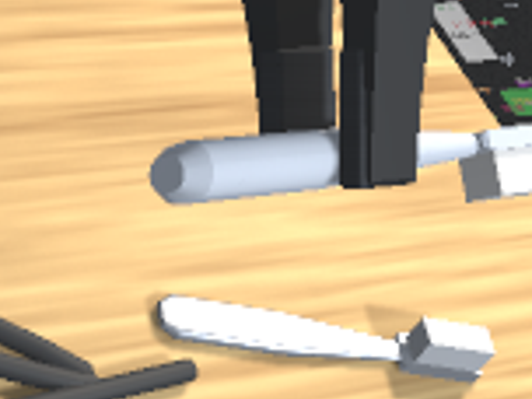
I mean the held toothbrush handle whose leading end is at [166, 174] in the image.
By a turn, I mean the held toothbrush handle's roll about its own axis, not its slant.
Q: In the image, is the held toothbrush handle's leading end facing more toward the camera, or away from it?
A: Toward
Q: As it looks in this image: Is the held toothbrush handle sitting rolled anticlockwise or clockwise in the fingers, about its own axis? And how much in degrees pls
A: Anticlockwise, 14°
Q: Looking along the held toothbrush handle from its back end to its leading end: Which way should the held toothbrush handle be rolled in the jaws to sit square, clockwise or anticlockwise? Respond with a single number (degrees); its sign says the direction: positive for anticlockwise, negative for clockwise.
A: 14
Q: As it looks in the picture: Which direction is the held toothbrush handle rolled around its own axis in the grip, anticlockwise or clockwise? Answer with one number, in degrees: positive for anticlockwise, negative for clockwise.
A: 14
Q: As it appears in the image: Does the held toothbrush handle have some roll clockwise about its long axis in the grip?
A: No
